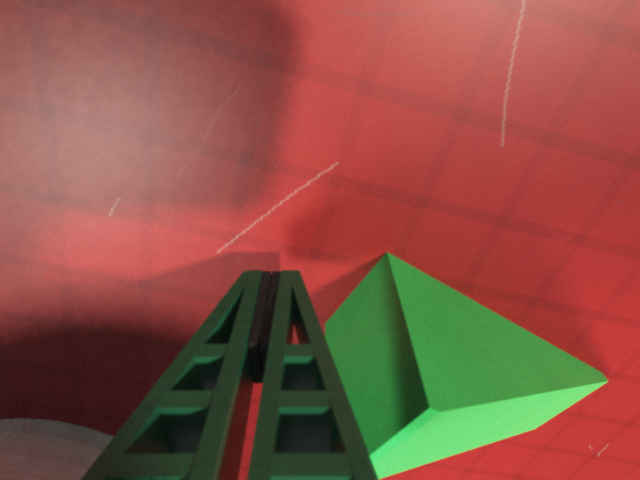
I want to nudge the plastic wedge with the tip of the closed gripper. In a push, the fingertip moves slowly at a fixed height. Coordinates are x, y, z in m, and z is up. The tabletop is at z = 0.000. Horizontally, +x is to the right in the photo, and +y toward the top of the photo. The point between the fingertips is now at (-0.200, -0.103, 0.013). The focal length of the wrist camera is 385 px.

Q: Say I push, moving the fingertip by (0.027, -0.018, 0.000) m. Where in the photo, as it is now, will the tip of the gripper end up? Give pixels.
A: (391, 347)

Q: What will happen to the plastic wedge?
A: It slides along with almost no turn.
